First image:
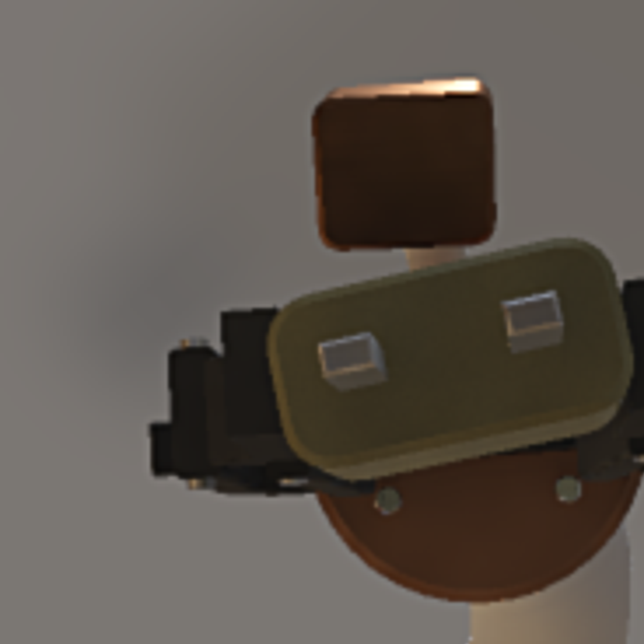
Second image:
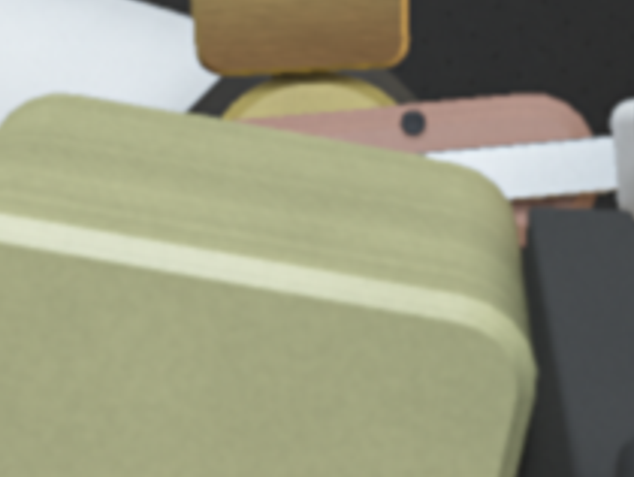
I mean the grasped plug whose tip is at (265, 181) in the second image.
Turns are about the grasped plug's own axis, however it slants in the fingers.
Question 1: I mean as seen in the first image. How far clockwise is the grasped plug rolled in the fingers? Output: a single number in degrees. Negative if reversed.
-8.2
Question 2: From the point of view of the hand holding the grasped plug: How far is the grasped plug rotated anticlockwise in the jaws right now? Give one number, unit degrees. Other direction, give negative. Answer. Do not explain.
-8.2
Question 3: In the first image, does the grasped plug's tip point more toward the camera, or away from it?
Toward
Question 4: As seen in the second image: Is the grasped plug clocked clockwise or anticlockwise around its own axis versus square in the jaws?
Clockwise
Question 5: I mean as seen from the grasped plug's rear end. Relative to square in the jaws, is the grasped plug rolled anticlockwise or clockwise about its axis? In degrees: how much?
8.2 degrees clockwise
